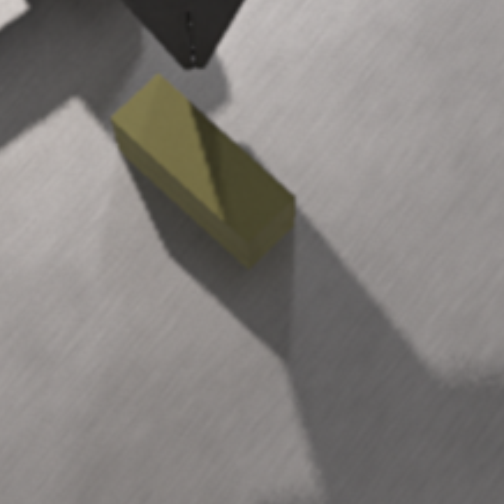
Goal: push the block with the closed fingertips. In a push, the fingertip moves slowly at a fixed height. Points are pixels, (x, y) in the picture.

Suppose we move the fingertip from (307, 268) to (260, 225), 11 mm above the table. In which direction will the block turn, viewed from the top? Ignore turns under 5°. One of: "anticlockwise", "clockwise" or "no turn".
no turn
